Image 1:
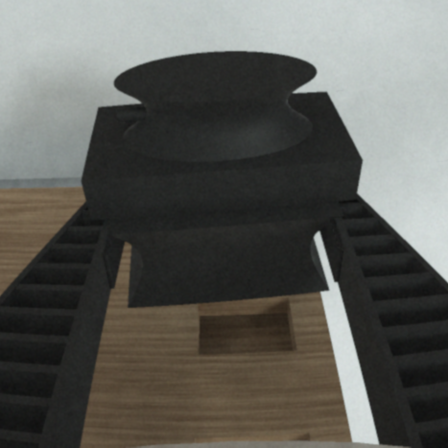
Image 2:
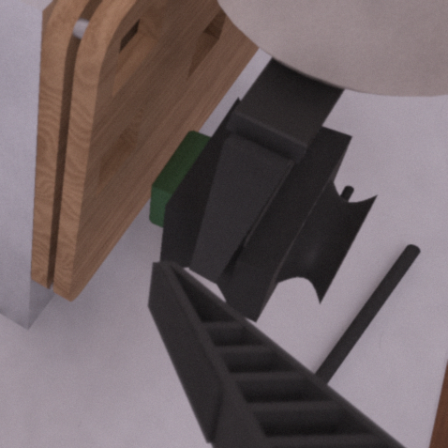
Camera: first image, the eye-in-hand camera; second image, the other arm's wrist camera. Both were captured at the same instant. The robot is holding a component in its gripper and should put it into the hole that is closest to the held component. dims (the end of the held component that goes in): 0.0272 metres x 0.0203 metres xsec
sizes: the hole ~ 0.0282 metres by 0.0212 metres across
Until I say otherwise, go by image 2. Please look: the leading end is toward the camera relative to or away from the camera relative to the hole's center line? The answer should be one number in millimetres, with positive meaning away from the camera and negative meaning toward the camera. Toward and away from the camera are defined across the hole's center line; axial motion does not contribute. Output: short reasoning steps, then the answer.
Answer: Image 2: leading end at x=168, y=175, hole at x=119, y=152
Image 1: leading end at x=223, y=269, hole at x=245, y=324
Let g be the gap along the axis, d the offset away from image 2's camera, and s the offset downward in image 2
s ≈ -0.1 mm
In image 2 it looks 18.3 mm out along the axis: 0.97 g + 0.24 d = 18.3
In image 1 it looks -6.2 mm across the axis (right is positive): -0.67 d + 0.74 s = -6.2
Solving: g = 16.6 mm, d = 9.1 mm
So: +9.1
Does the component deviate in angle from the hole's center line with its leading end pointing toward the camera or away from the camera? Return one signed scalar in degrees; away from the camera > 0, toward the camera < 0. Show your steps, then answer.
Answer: If it were straight, the component would be seen about 80° from end-on
It's seen about 76° from end-on
Its rear end leans 80 - 76 = 4° toward the camera, so its leading end points away from the camera
So: +4
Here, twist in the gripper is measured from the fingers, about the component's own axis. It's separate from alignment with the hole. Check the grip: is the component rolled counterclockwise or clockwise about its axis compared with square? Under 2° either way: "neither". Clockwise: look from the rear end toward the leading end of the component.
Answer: counterclockwise
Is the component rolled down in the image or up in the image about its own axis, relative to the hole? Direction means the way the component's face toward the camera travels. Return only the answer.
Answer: down
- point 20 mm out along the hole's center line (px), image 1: x=245, y=277
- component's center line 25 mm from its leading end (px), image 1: x=221, y=203
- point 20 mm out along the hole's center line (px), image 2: x=173, y=178
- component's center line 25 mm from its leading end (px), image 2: x=238, y=204
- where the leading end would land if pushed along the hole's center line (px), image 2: x=125, y=155
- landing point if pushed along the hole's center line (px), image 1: x=225, y=308
